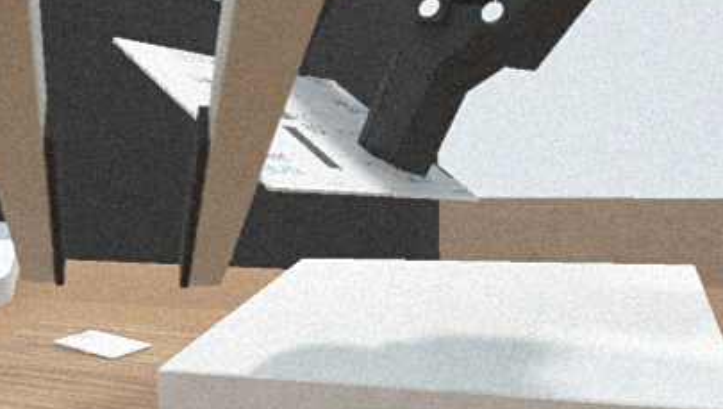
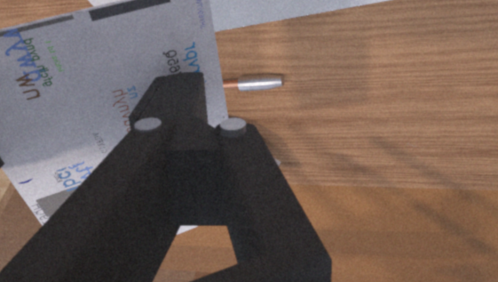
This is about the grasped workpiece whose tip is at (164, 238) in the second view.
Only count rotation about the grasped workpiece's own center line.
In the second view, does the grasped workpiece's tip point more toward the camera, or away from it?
Away
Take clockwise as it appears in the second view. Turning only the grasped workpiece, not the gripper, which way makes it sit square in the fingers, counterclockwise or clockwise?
Clockwise
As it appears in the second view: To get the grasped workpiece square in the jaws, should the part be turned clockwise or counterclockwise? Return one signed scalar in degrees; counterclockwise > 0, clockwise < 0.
-26
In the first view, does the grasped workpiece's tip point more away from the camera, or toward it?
Toward
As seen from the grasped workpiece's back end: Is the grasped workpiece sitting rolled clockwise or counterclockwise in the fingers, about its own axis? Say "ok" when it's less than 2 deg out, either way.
Counterclockwise
